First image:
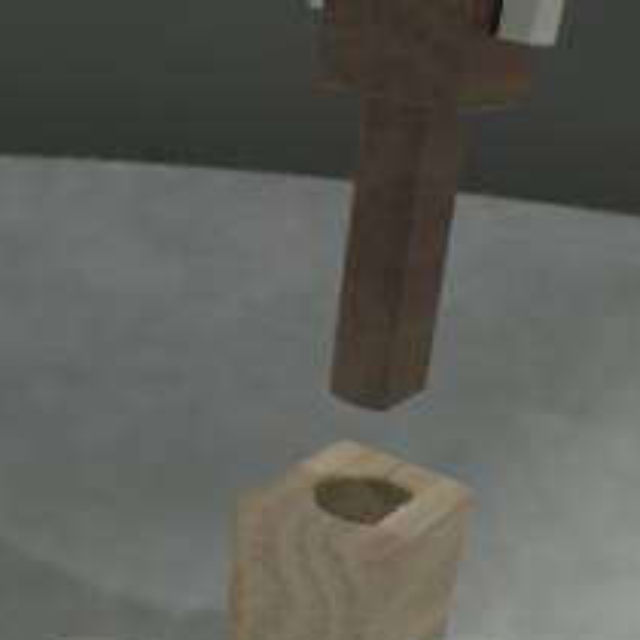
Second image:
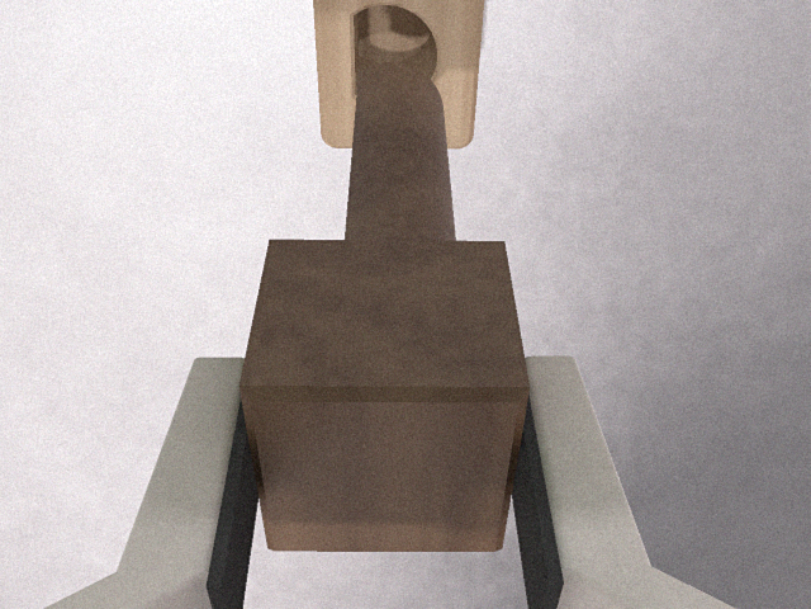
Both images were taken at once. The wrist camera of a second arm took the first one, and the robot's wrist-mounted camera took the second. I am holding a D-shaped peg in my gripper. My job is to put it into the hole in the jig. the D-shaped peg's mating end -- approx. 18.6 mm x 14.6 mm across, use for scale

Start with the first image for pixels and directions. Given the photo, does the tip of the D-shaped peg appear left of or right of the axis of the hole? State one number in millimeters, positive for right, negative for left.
-0.4
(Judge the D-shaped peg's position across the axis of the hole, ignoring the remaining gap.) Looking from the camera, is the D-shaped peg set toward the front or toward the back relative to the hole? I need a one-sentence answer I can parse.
It is set toward the back.
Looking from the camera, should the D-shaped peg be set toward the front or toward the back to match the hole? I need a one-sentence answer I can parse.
It should be set toward the front.
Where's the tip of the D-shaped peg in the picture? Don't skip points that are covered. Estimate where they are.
[379, 391]
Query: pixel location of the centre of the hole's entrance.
[367, 497]
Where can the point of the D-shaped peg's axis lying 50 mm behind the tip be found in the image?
[419, 117]
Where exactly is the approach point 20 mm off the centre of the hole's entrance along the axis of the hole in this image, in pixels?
[380, 398]
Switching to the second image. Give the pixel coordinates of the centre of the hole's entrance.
[385, 58]
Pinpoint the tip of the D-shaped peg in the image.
[390, 113]
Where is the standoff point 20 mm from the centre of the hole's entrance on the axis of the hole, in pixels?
[385, 106]
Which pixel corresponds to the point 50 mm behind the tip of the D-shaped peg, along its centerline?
[387, 301]
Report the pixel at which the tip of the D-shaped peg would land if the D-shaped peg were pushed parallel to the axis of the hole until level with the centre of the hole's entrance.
[390, 62]
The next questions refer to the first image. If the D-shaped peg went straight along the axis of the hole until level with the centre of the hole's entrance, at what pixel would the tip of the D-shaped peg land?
[365, 494]
